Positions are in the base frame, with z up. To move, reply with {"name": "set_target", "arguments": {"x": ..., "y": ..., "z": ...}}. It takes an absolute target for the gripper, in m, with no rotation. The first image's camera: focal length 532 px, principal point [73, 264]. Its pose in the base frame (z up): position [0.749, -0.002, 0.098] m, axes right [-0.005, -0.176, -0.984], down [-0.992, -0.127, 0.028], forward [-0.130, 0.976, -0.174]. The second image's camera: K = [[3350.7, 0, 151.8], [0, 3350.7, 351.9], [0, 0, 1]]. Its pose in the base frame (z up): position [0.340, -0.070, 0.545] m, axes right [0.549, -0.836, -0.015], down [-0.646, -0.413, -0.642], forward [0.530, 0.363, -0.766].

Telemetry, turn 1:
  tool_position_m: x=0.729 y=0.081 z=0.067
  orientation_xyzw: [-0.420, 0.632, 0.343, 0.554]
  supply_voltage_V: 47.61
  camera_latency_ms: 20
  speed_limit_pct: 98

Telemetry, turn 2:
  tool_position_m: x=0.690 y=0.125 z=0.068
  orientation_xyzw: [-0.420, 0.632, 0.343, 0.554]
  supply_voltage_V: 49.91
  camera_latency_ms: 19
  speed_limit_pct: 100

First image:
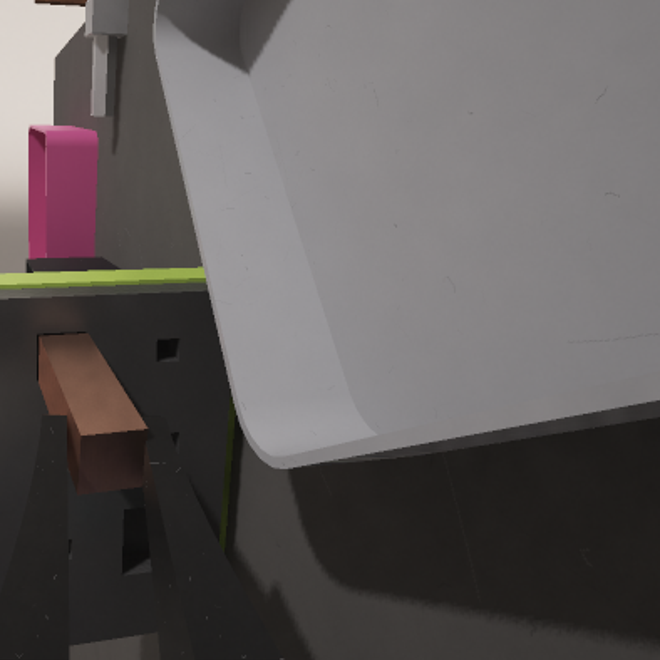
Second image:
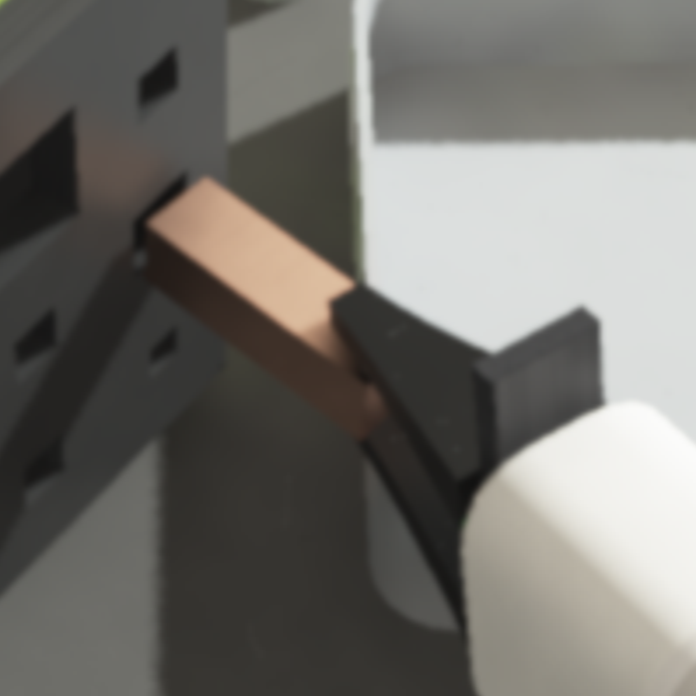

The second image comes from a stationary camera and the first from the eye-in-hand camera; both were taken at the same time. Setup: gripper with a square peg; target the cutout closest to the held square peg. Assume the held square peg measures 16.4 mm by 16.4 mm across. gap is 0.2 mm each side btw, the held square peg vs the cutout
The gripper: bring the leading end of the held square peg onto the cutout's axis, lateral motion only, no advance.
{"name": "set_target", "arguments": {"x": 0.689, "y": 0.125, "z": 0.068}}
